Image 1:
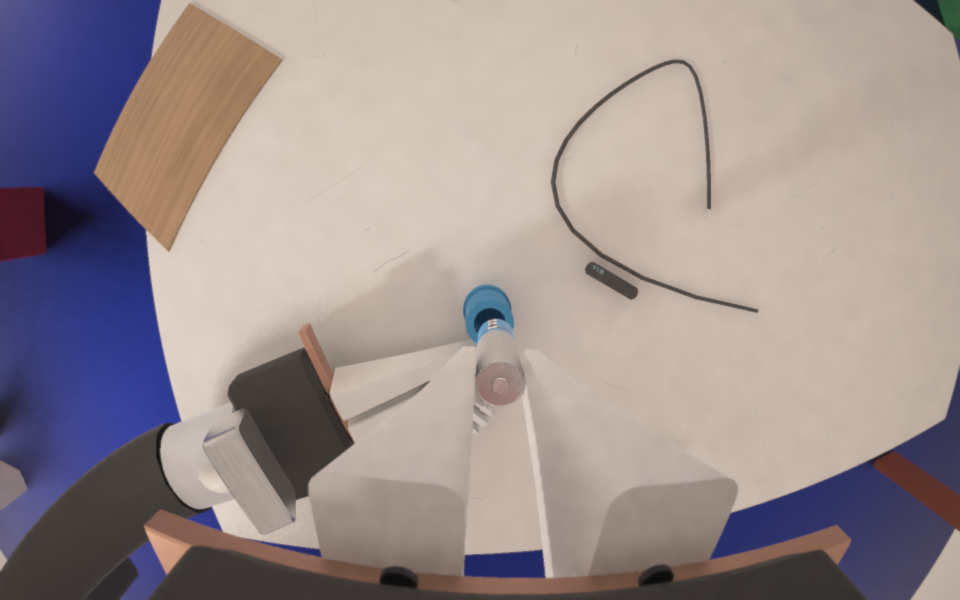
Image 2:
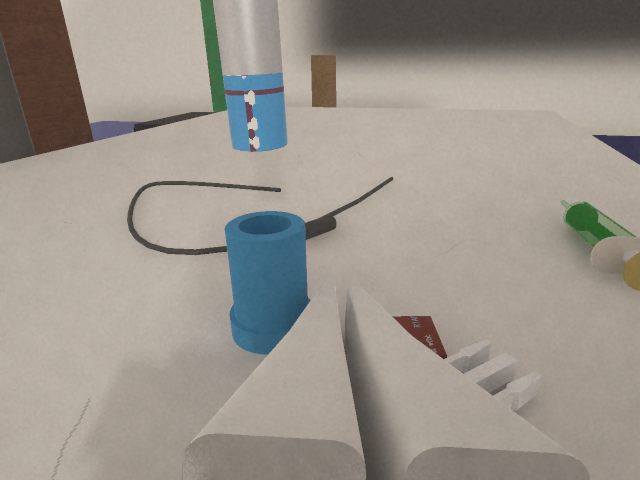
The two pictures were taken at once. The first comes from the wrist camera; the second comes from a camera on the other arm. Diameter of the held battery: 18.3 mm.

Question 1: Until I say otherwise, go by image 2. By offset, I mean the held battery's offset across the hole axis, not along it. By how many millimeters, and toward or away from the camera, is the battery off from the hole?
2 mm away from the camera.
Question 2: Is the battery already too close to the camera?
No
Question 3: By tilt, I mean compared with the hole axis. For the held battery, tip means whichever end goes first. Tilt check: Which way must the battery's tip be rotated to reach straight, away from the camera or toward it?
The tip must be rotated 2° toward the camera.
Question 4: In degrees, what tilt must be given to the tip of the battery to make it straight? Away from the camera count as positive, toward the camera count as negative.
-2°
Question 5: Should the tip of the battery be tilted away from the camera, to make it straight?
No
